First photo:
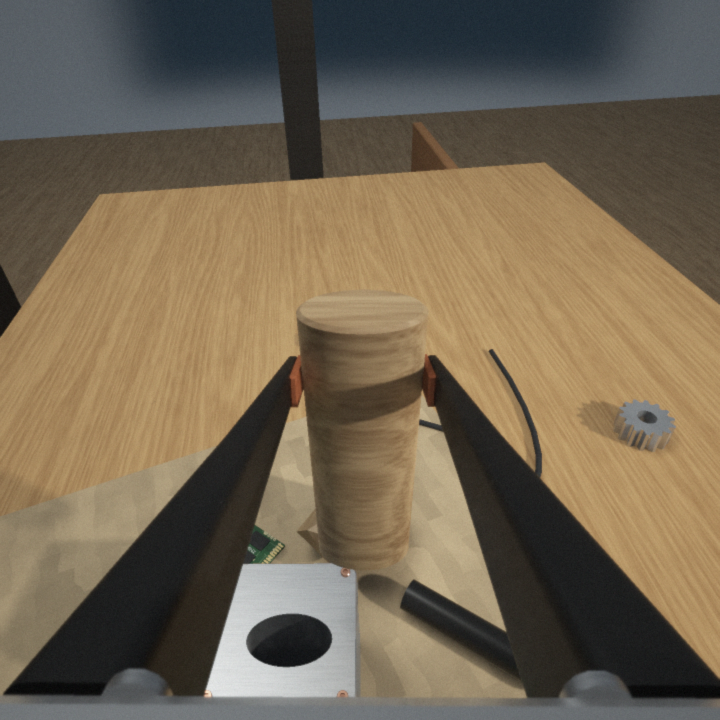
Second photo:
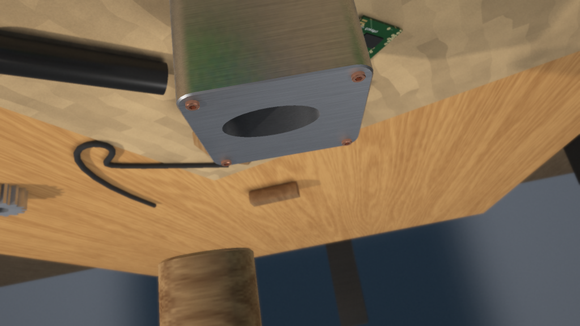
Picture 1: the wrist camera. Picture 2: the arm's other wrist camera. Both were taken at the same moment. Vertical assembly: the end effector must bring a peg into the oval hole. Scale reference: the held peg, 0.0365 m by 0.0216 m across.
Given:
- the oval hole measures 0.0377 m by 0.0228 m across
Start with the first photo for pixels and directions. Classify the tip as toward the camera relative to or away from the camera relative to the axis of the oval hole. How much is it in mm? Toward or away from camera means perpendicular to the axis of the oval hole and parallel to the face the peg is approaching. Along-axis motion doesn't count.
away, 11.7 mm
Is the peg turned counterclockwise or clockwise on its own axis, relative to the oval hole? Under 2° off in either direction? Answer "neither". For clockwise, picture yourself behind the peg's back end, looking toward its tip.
neither
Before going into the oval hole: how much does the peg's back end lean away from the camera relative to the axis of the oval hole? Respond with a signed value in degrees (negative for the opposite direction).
0
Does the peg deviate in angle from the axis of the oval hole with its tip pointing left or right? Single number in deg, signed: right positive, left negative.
-1
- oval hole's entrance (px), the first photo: [289, 639]
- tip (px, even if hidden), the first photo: [363, 547]
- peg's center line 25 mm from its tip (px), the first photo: [363, 510]
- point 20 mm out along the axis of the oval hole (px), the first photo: [284, 617]
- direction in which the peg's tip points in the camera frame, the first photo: [0.02, 0.78, 0.62]
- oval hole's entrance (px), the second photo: [271, 122]
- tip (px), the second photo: [206, 255]
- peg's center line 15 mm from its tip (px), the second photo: [208, 296]
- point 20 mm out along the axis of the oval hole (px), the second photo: [279, 171]
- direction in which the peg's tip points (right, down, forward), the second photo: [-0.14, -0.92, 0.36]
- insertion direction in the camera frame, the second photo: [-0.16, -0.92, 0.36]
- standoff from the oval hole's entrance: 42.4 mm
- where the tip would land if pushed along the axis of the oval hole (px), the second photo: [197, 154]
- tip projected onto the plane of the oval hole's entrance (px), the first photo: [365, 599]
